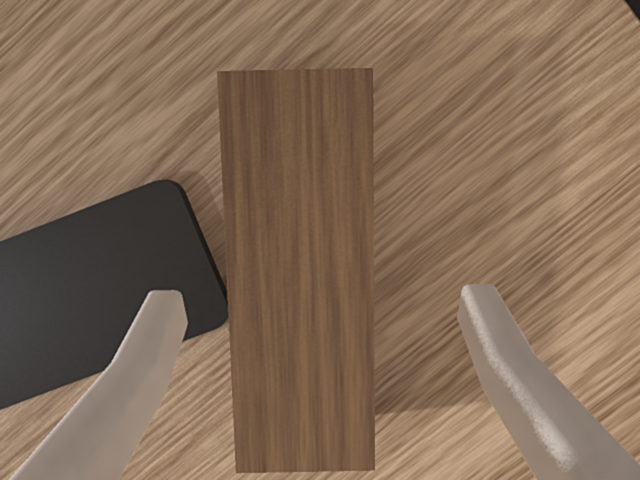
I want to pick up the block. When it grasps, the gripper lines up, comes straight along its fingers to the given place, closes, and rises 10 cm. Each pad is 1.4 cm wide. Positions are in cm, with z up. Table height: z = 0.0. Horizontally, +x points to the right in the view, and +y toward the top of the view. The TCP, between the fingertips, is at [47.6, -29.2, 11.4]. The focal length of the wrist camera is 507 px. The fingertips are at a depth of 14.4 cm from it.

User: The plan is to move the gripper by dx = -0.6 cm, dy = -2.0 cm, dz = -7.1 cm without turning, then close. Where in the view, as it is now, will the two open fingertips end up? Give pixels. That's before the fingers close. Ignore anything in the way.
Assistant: [215, 309] and [397, 305]

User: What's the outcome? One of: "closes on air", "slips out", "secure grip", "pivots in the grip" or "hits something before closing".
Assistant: secure grip

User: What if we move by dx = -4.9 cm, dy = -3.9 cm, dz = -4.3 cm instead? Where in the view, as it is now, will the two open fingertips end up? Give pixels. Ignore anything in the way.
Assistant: [89, 376] and [294, 372]

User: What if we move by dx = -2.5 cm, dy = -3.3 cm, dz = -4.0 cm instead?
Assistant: [148, 364] and [358, 359]

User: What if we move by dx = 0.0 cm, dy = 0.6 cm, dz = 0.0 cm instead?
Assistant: [184, 288] and [460, 283]

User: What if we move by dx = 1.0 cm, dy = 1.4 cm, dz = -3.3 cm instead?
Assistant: [236, 242] and [463, 237]
